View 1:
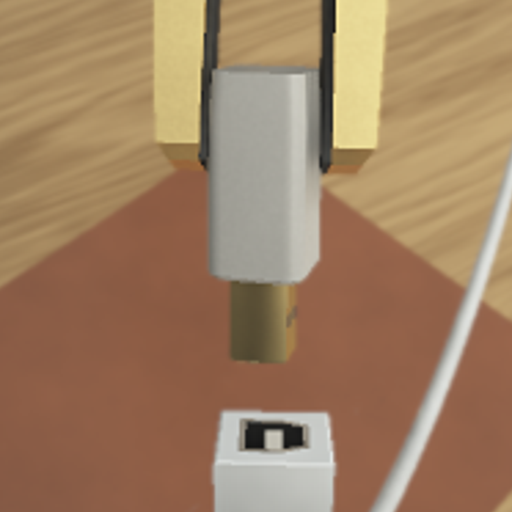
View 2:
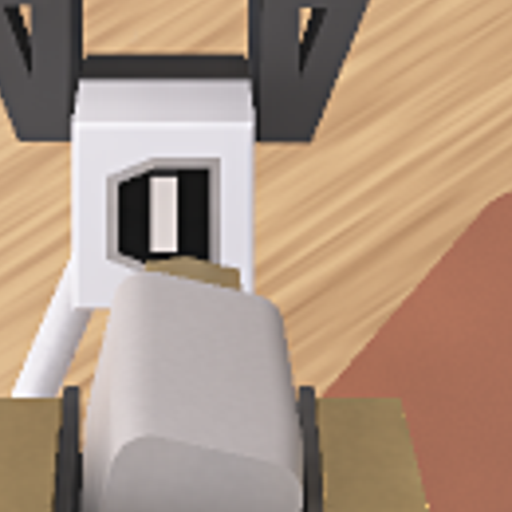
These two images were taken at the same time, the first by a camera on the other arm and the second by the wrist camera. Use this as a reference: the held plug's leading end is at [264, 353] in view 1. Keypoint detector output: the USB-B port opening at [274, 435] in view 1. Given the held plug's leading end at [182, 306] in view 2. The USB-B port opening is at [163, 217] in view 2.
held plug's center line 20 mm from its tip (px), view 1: [265, 210]
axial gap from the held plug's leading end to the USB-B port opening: 10.8 mm
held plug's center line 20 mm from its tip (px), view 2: [186, 417]
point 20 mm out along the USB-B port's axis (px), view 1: [277, 297]
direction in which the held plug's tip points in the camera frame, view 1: [-0.01, 1.00, 0.05]
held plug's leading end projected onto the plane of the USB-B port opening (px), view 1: [263, 424]

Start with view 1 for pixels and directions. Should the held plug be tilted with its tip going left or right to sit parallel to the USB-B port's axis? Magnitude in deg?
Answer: 1° left

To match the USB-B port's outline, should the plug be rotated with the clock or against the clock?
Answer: against
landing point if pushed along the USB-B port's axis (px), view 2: [182, 257]

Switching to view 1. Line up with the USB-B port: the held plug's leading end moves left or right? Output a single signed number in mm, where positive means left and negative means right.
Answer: -1.5

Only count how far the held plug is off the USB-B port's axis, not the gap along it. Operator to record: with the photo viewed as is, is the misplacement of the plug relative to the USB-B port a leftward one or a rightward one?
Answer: Leftward

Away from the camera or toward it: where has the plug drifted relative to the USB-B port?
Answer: Away from it

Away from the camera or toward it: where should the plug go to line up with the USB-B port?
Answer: Toward it
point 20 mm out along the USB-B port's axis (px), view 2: [161, 308]

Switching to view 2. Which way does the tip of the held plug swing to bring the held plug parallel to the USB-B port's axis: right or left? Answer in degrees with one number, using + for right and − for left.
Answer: 1
